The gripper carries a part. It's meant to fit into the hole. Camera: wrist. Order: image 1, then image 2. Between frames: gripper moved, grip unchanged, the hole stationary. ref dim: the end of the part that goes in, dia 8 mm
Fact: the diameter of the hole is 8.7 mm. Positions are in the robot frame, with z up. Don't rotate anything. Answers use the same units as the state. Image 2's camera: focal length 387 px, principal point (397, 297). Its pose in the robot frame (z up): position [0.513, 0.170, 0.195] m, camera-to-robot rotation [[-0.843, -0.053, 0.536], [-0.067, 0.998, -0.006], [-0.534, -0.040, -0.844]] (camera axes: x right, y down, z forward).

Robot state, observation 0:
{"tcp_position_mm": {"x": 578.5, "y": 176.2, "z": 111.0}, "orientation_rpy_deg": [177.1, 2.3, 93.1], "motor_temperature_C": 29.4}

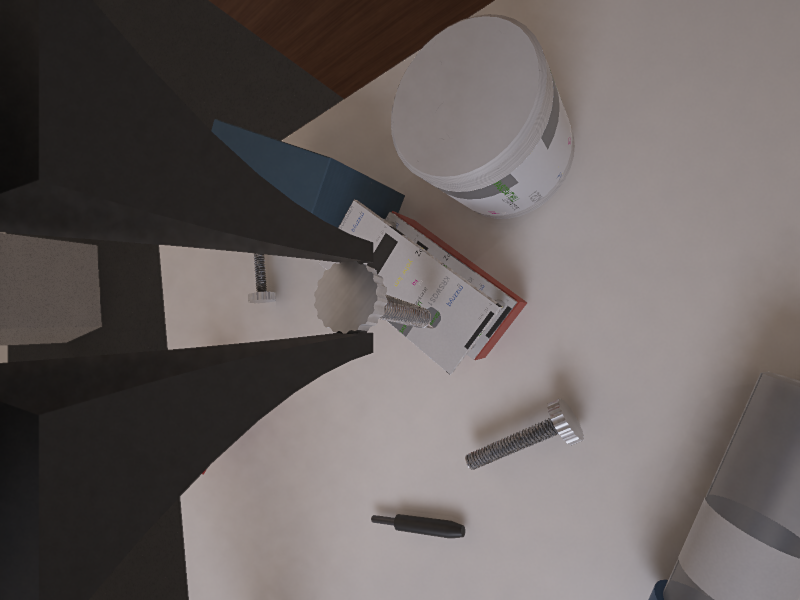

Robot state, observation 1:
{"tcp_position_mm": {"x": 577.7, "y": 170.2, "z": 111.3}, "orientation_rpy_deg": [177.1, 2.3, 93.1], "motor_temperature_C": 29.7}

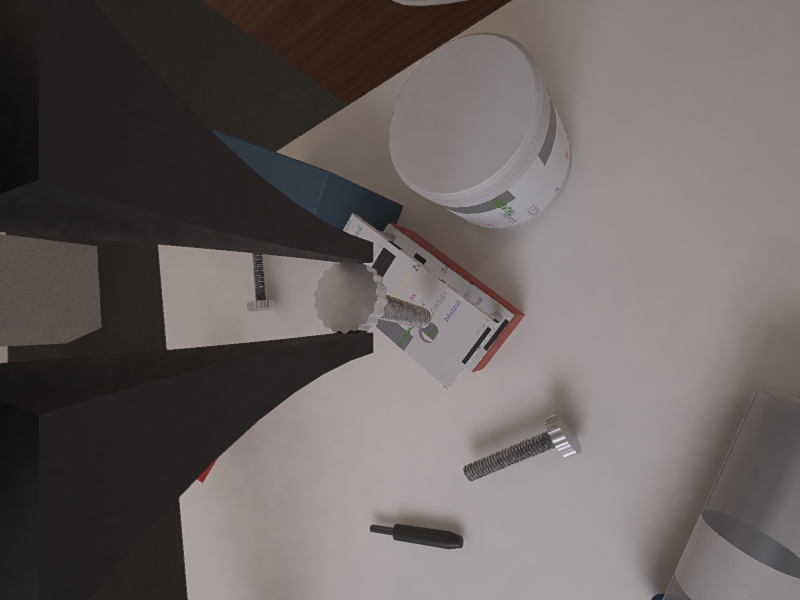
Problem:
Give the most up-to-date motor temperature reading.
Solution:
29.7 C

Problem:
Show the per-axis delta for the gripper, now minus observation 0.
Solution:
{"x": -0.8, "y": -6.0, "z": 0.3}
